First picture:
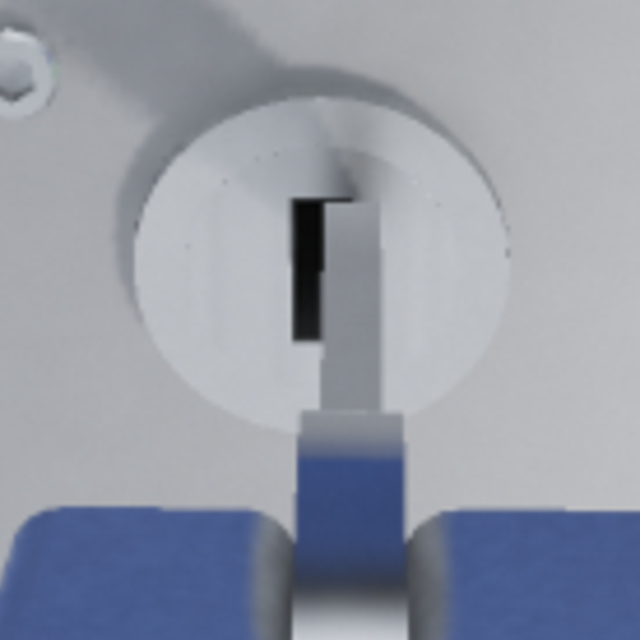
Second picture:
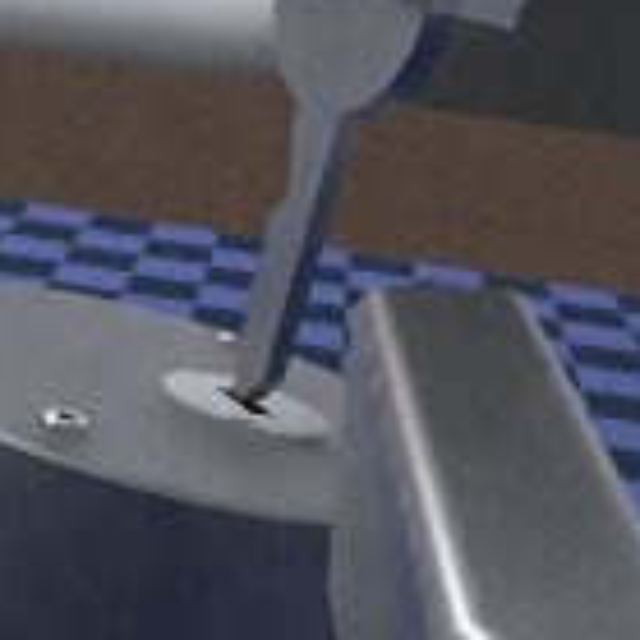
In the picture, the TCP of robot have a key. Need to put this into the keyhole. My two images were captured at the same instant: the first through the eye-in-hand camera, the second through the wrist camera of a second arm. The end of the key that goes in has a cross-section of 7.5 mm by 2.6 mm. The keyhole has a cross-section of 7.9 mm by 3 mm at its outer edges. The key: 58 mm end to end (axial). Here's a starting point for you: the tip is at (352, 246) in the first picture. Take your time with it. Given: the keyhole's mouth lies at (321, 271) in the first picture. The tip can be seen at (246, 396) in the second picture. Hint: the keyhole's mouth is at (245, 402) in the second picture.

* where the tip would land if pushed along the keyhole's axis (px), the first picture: (352, 234)
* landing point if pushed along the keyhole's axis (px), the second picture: (243, 407)
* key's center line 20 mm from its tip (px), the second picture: (298, 217)
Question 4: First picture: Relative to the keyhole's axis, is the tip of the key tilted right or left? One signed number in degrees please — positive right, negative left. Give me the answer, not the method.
0
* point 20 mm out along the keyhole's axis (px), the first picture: (316, 472)
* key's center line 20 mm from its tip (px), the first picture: (351, 447)
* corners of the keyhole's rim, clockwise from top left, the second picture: (215, 387), (238, 390), (275, 417), (252, 414)
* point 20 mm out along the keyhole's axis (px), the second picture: (296, 226)
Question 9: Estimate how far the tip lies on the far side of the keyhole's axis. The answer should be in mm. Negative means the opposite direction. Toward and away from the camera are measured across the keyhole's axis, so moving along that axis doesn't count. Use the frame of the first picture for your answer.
-2.0
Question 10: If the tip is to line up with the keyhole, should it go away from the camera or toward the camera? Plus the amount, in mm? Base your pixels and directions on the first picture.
2.0 mm away
